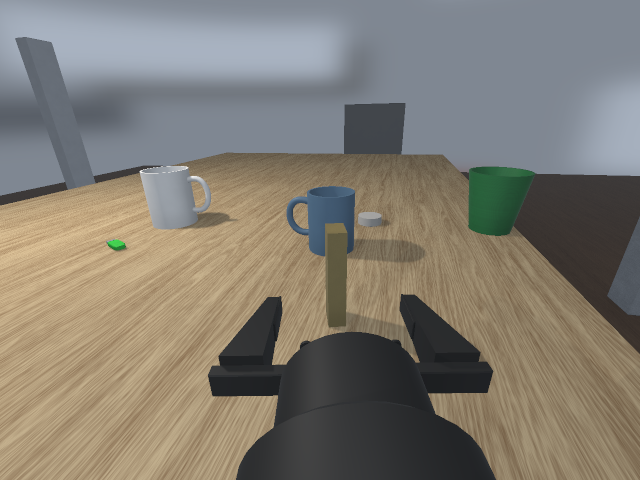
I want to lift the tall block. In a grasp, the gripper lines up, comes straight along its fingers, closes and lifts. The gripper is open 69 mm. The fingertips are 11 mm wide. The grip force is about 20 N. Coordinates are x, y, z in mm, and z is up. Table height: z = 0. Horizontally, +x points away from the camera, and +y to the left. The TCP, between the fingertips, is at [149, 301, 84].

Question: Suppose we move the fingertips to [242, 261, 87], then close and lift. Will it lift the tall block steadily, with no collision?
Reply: No.

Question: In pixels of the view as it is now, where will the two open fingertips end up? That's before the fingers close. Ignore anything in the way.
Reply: [341, 237] and [420, 236]

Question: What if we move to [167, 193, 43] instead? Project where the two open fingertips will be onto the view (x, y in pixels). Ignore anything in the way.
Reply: [445, 335] and [545, 334]

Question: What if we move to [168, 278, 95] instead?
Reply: [322, 270] and [431, 269]

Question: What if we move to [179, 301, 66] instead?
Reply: [288, 300] and [387, 298]

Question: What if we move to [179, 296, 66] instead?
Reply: [296, 300] and [395, 298]
